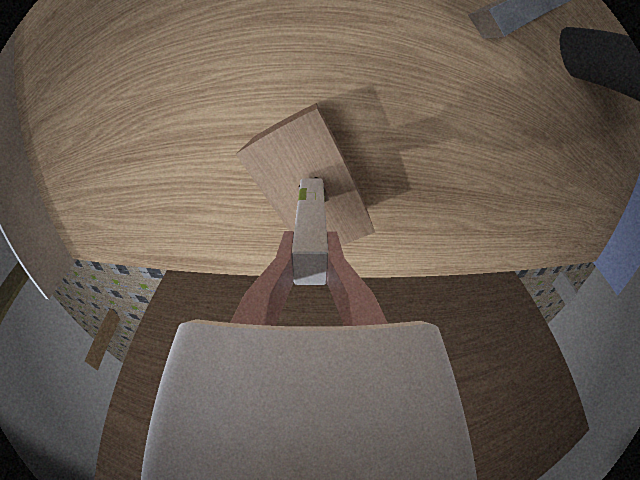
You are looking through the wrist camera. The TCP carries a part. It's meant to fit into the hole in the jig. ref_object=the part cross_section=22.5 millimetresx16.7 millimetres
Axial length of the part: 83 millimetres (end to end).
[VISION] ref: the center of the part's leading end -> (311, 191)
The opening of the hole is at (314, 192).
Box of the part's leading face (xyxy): [301, 178, 322, 203]
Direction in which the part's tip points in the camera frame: [-0.02, -0.62, 0.78]
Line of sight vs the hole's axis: 26.5°
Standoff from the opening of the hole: 6 mm
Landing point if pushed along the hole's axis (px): (311, 188)

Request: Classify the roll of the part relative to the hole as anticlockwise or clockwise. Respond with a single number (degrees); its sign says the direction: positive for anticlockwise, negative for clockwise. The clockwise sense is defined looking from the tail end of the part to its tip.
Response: -27.5

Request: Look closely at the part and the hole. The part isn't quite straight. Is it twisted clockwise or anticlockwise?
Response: clockwise

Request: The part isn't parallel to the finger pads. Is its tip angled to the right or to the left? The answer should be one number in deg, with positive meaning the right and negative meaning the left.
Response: 0.0

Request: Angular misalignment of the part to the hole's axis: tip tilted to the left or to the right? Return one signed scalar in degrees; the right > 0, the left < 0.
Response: 0.0

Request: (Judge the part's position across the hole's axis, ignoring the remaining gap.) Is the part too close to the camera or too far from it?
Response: Too close

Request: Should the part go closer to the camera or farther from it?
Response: Farther
